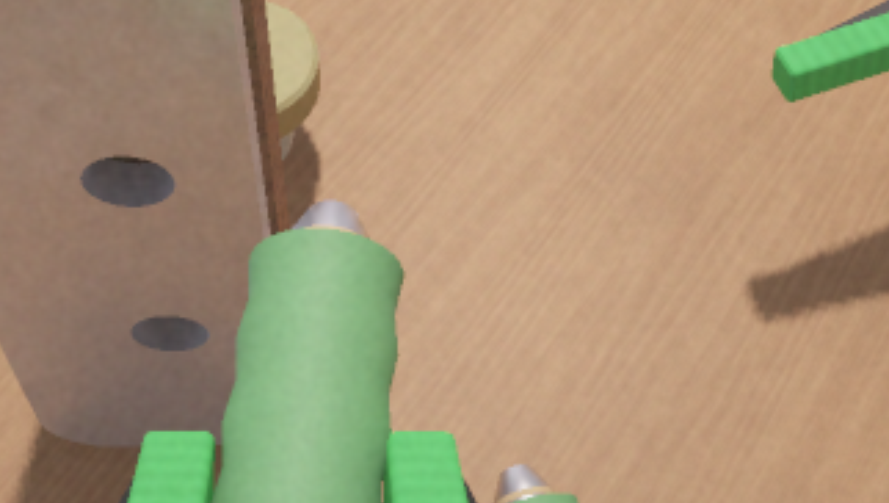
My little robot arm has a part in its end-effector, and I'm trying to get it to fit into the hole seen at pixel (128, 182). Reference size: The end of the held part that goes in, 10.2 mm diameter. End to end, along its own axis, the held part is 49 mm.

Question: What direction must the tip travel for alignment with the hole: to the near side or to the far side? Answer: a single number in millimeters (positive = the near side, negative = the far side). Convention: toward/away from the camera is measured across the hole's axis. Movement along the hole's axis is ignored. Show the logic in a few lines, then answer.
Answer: Tip at (332, 214), hole at (128, 182)
Gap along the axis ≈ 11.5 mm
Pushed straight in, it lands at (333, 130)
Its miss has a component of 63.2 px to the near side
Scale that way ≈ 4.58 px/mm
Offset = 63.2 / 4.58 = 13.8 mm
Answer: -13.8
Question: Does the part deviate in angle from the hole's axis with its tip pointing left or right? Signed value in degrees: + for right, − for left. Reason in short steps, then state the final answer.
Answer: Tip at (332, 214)
30 mm back along its center line: (302, 472)
If it were straight, that would be at (330, 478)
The difference has a component of 28.8 px left
At about 10.18 px/mm, that's 28.8 / 10.18 = 2.8 mm
Its back end leans asin(2.8 / 30) = 5° that way, so its tip points right
Answer: 5
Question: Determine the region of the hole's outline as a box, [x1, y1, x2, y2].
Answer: [80, 156, 175, 206]
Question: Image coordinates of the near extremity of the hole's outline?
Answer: (127, 156)
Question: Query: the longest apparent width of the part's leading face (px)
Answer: 50
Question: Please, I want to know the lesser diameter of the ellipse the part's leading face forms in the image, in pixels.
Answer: 28
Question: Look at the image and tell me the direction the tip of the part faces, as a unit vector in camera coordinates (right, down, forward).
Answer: [0.07, -0.75, 0.66]
